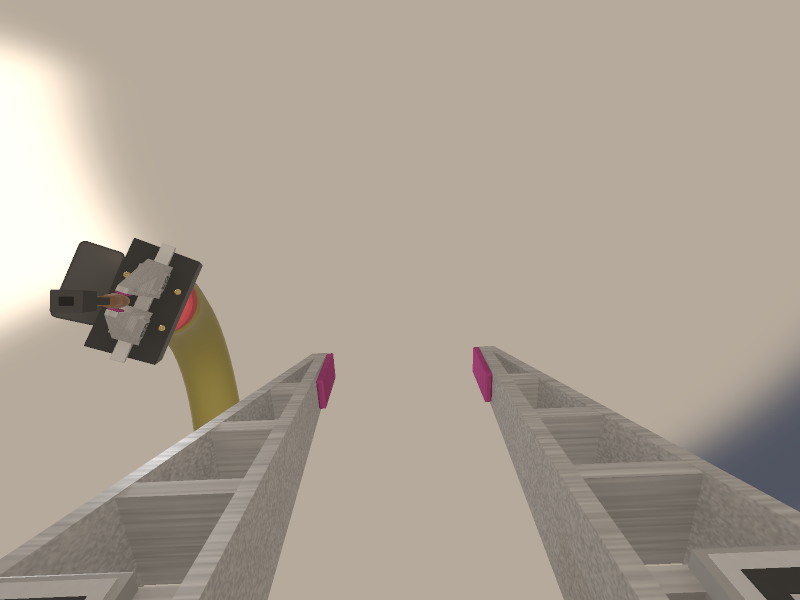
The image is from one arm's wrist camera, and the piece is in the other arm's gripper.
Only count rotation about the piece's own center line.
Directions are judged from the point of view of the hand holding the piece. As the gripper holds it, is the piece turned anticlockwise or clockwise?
Clockwise
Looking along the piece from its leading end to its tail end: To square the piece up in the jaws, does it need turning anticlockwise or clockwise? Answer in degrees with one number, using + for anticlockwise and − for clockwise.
-20
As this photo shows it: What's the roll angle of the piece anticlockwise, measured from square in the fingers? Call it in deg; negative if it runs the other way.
+20
